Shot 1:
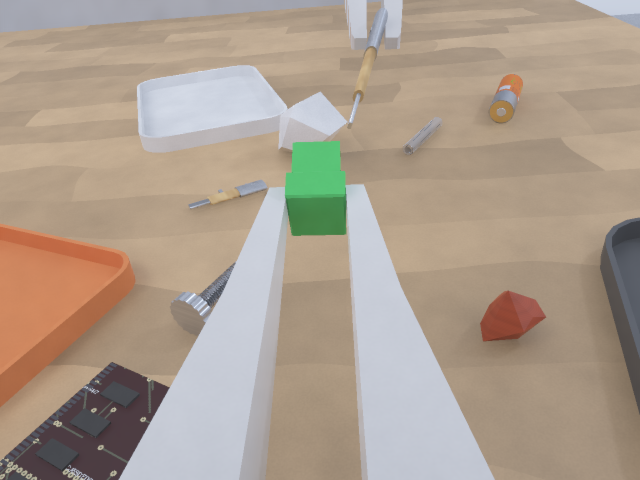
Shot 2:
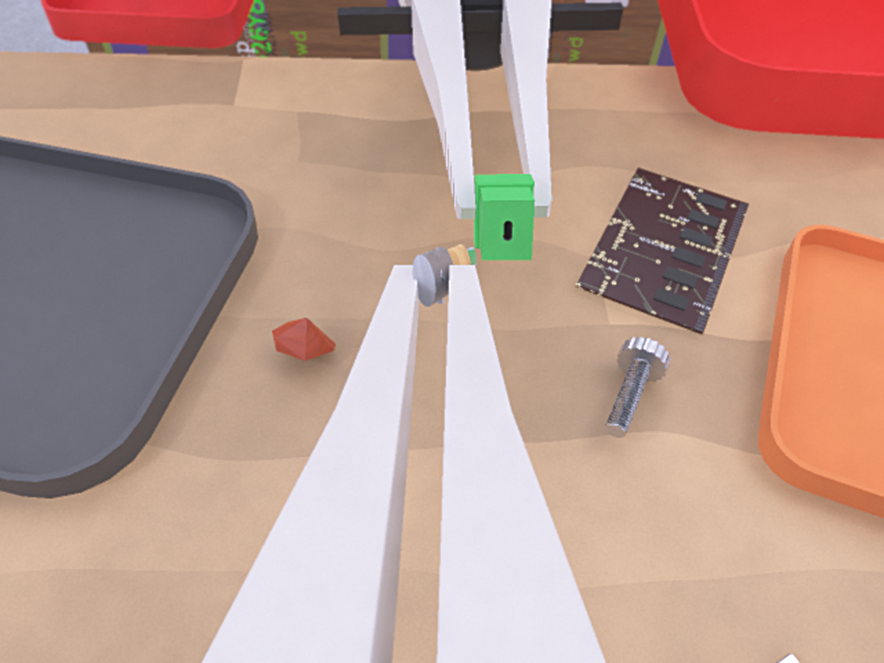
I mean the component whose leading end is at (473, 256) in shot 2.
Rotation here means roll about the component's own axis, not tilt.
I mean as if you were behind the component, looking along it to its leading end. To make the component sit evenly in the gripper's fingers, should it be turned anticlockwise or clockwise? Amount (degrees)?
10° clockwise

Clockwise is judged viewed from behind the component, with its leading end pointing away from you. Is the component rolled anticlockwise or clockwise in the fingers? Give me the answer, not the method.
Anticlockwise

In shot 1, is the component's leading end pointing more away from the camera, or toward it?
Toward

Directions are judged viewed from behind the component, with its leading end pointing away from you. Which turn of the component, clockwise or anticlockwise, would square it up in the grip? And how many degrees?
10° clockwise
